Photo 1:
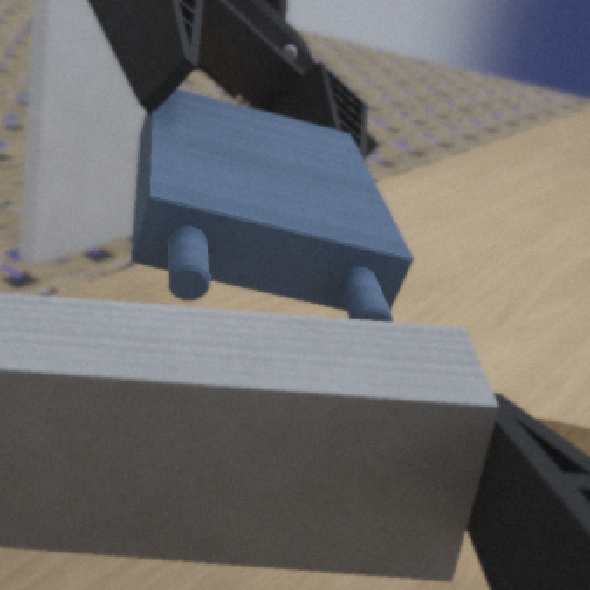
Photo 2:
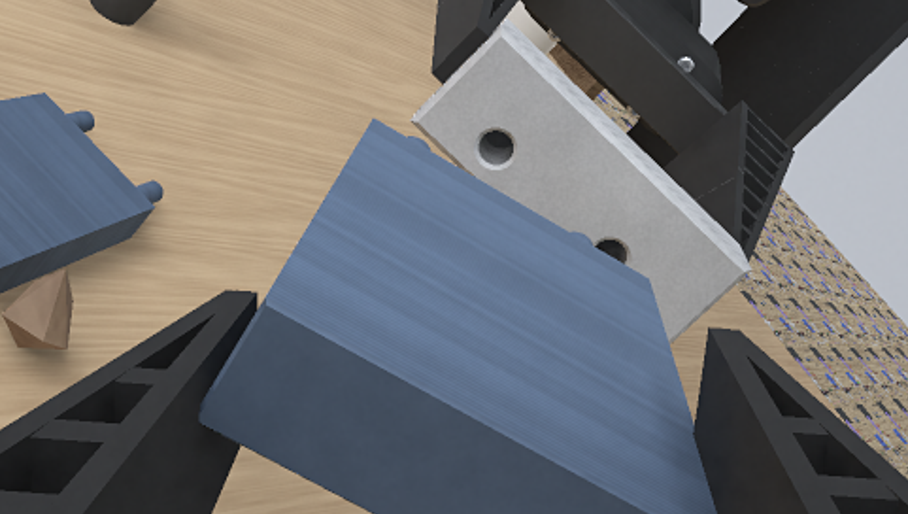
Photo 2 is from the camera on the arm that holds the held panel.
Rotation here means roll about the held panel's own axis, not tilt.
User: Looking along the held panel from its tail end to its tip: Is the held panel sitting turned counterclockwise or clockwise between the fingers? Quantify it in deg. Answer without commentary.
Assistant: 27° clockwise
